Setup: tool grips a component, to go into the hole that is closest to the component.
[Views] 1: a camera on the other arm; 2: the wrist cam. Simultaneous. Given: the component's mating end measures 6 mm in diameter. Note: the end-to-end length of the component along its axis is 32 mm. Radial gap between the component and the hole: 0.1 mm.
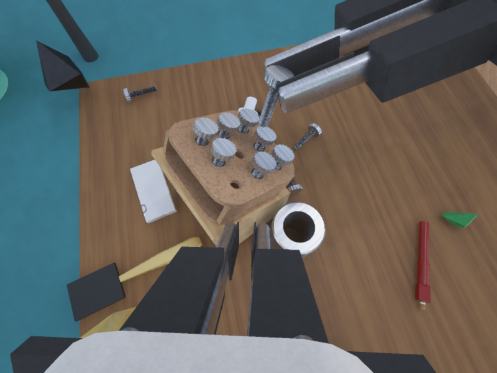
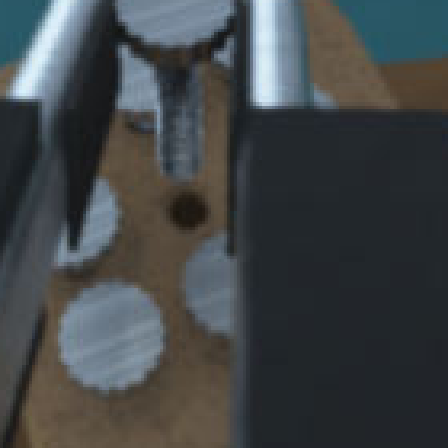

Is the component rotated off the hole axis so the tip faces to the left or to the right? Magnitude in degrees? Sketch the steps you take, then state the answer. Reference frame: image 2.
Tip at [180, 163]
30 mm back along its center line: [175, 13]
If it were straight, that would be at [171, 44]
The difference has a component of 5.8 px to the right
At about 8.47 px/mm, that's 5.8 / 8.47 = 0.7 mm
Its tail end leans asin(0.7 / 30) = 1° that way, so its tip points to the left
Final answer: left, 1 deg

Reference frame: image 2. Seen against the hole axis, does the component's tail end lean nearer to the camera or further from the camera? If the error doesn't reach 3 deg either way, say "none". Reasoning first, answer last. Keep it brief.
If it were straight, the component would be seen about 26° from end-on
It's seen about 35° from end-on
Its tail end leans 35 - 26 = 9° further from the camera, so its tip points nearer to the camera
Final answer: further

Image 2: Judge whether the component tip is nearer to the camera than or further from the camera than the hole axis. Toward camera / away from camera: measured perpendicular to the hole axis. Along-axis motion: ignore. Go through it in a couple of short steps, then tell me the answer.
Image 2: tip at [180, 163], hole at [188, 207]
Image 1: tip at [263, 124], hole at [240, 153]
Let g be the gap along the axis, d the offset away from image 2's camera, and s the offset to the right in image 2
s ≈ -0.6 mm
In image 2 it looks 5.7 mm out along the axis: 0.42 g + 0.91 d = 5.7
In image 1 it looks 20.9 mm out along the axis: 0.75 g - 0.42 d + 0.51 s = 20.9
Solving: g = 25.3 mm, d = -5.4 mm
Final answer: nearer

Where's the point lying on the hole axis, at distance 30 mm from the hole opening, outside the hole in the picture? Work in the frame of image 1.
[257, 117]

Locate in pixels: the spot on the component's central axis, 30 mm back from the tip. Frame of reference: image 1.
[278, 77]

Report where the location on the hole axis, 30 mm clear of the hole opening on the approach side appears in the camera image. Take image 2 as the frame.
[181, 110]

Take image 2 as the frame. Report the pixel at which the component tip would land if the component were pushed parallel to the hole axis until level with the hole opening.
[186, 241]

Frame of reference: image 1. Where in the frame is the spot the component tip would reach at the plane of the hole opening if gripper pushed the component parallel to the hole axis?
[247, 154]
